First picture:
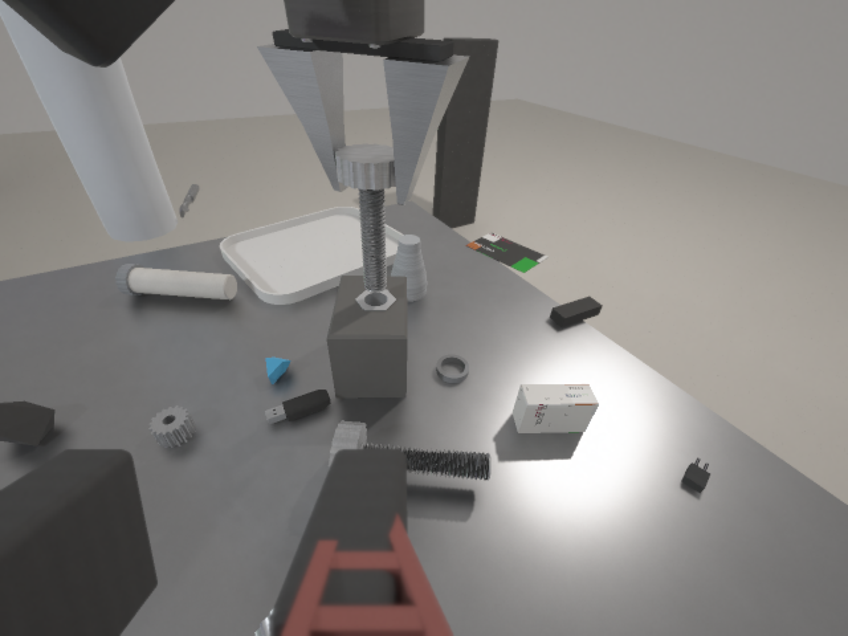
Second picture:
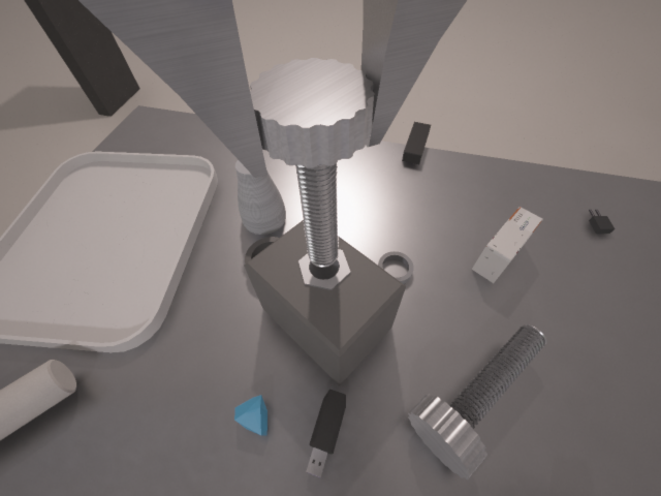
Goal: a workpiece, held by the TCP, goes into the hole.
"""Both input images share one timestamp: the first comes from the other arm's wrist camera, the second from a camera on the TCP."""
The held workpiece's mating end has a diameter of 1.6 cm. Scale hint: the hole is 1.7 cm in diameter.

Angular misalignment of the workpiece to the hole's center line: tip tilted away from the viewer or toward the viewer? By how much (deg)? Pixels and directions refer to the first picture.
0°
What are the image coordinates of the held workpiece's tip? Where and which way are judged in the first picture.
(375, 286)
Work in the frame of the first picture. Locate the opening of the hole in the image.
(375, 299)
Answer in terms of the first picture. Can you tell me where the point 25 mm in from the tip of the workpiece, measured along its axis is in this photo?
(374, 255)
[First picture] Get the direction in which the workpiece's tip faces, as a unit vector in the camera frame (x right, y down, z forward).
[-0.05, 0.78, 0.62]
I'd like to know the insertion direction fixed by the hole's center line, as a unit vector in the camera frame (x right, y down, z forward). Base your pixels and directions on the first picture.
[-0.05, 0.78, 0.63]
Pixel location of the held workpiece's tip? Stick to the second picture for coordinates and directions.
(323, 255)
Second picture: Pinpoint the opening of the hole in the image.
(324, 266)
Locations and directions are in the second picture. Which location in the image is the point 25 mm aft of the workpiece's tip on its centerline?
(320, 224)
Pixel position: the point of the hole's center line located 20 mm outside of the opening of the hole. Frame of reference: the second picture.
(322, 245)
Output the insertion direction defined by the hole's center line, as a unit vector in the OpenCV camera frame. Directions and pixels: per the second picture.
[0.02, 0.57, 0.82]
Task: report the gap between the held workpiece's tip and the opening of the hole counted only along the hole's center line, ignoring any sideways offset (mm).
10.8
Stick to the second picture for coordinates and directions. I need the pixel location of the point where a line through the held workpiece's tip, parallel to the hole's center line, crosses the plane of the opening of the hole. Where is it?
(324, 265)
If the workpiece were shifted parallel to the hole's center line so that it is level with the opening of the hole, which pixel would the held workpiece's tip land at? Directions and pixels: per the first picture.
(376, 299)
